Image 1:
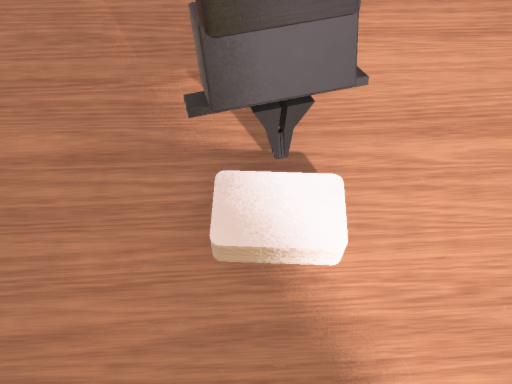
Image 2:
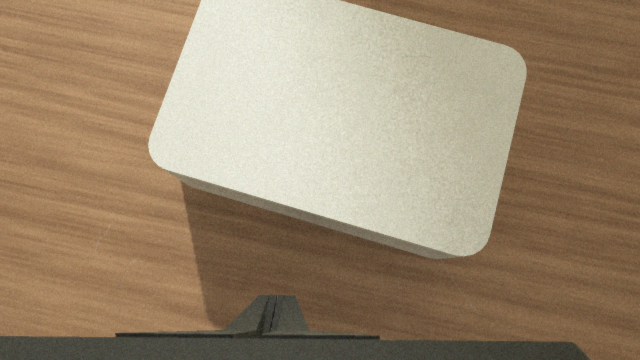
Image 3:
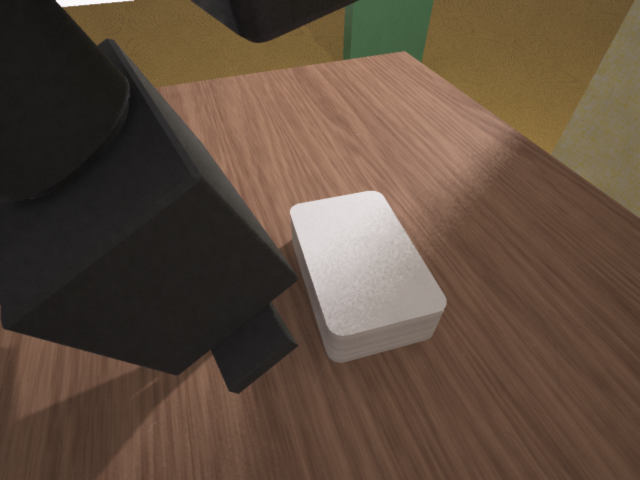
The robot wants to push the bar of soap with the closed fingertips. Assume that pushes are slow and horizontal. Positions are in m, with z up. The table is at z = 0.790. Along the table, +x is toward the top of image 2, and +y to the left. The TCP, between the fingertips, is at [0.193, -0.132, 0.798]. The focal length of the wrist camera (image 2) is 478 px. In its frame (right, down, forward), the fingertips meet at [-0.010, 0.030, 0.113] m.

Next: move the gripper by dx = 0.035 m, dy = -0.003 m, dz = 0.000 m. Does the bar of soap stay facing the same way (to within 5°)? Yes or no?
No

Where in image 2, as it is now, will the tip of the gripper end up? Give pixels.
[292, 163]

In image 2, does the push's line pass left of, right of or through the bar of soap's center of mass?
Left of it
